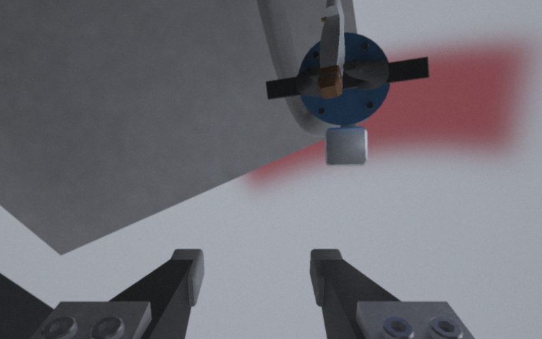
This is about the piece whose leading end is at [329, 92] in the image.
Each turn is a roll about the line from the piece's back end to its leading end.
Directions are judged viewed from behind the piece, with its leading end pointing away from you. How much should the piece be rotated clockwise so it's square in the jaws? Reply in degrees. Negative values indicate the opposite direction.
-7
